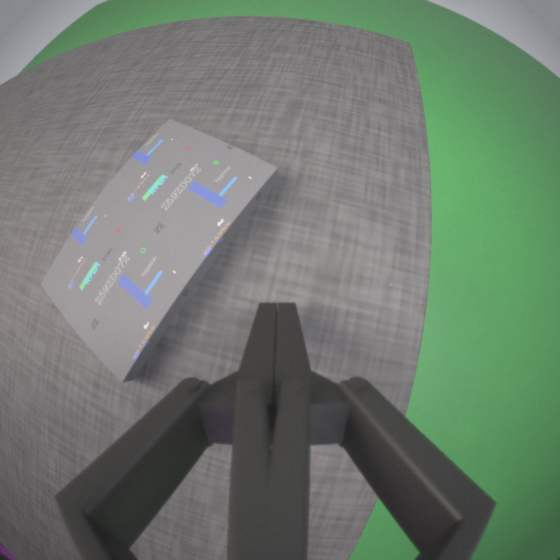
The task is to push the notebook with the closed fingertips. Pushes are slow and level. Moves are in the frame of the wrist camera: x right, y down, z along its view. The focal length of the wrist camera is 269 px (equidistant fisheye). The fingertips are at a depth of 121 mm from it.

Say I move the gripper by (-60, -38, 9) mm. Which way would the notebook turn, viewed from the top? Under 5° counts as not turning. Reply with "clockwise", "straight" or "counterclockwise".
straight
